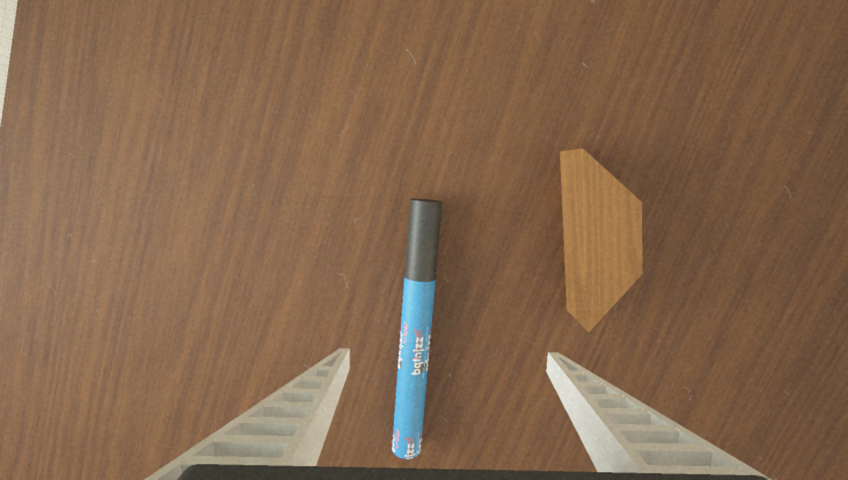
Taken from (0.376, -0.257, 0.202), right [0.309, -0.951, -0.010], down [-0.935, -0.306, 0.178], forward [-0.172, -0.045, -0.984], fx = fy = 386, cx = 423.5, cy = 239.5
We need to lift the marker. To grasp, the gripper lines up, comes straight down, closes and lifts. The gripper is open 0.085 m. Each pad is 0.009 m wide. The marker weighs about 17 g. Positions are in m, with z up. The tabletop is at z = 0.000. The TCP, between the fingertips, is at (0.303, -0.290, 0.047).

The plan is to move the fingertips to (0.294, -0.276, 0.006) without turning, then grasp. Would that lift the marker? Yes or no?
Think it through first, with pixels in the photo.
Open fingertips: (335, 327) and (493, 330)
Their height above the table: 0.006 m
Way in: clear.
The fingers overlap it by 0.010 m from their tips.
Width at the pads: 0.015 m
Once gripped, the pads press on it head-on.
Weight: about 17 g
Center of mass: (415, 331), 0.001 m horizontally from the middle of where it's gripped
The pads can hold that.
Answer: Yes

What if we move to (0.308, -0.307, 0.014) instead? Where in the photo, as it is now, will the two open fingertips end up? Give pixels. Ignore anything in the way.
(395, 327) and (561, 330)

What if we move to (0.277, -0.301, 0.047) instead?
(356, 417) and (548, 420)
